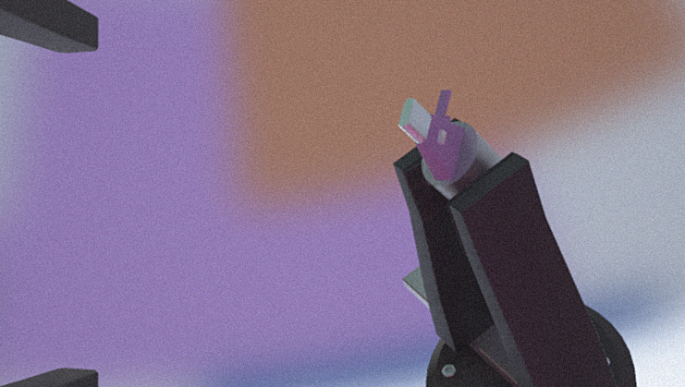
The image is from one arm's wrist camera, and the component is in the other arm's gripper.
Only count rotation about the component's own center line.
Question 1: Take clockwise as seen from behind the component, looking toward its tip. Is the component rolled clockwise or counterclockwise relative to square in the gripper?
clockwise
